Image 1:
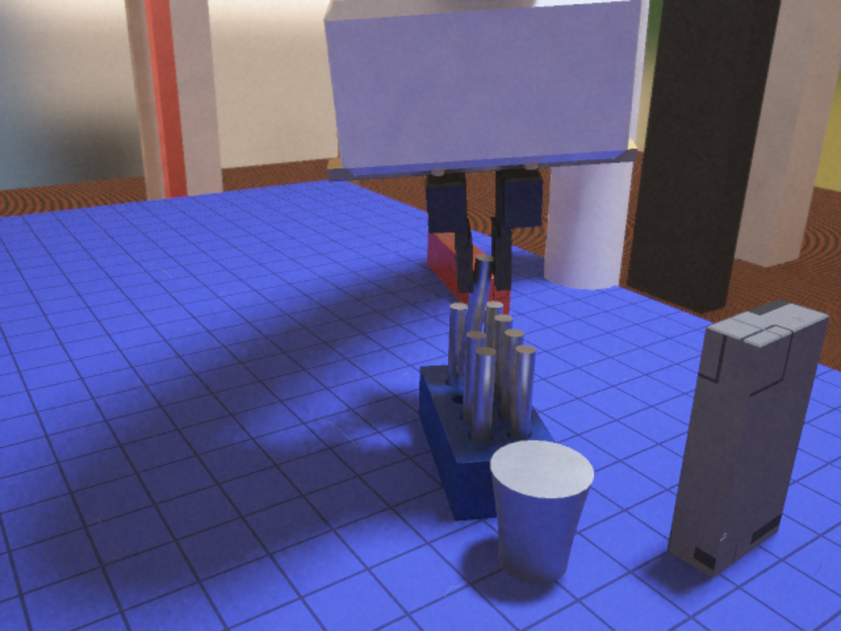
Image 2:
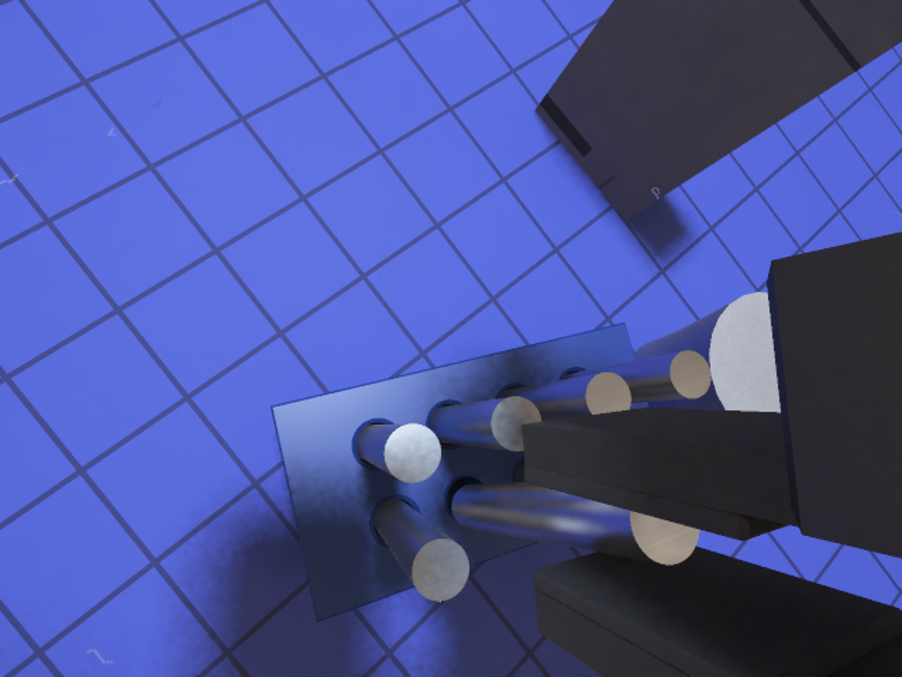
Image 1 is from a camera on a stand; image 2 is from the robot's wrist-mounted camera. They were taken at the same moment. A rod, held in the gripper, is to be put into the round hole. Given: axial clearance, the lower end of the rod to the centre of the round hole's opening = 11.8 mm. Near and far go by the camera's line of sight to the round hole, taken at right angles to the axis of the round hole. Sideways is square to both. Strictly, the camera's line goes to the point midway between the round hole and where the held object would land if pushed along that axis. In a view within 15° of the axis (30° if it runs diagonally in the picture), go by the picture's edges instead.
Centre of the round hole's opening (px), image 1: (463, 398)
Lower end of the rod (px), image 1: (465, 372)
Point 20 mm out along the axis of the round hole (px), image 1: (465, 358)
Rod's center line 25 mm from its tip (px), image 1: (473, 322)
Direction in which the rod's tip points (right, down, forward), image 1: [-0.13, 0.90, 0.43]
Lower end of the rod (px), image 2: (471, 506)
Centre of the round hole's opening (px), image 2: (468, 498)
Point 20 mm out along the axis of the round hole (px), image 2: (501, 512)
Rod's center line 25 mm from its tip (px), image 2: (528, 510)
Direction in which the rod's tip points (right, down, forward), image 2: [-0.31, 0.27, 0.91]
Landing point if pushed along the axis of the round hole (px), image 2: (455, 498)
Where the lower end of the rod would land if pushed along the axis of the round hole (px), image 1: (463, 395)

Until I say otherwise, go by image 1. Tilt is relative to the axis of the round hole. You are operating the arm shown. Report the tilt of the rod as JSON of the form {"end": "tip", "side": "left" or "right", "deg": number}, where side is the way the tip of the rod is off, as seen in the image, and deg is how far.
{"end": "tip", "side": "left", "deg": 6}

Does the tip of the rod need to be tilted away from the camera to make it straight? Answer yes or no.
no

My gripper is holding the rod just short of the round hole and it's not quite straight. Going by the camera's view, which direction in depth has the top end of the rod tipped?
Toward the camera

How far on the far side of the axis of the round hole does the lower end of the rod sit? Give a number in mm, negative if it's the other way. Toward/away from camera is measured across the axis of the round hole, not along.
3.0

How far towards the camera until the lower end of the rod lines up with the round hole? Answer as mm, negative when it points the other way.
3.0

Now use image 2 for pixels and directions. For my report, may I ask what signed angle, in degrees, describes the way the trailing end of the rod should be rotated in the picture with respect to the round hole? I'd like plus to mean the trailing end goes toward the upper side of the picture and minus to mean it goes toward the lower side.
-7°

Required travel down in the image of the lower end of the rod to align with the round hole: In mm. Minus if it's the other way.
-1.2
